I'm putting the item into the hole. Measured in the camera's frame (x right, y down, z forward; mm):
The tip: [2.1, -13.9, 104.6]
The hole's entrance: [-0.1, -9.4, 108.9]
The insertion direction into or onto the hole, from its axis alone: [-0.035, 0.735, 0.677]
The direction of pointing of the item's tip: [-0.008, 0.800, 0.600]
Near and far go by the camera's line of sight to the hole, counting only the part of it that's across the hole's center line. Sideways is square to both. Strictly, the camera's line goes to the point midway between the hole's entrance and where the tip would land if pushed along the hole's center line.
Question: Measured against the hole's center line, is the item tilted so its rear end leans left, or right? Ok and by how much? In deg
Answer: left, 2 degrees
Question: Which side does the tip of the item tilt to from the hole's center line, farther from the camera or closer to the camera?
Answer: closer
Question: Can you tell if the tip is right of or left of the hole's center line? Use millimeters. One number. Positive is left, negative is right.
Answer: -2.0
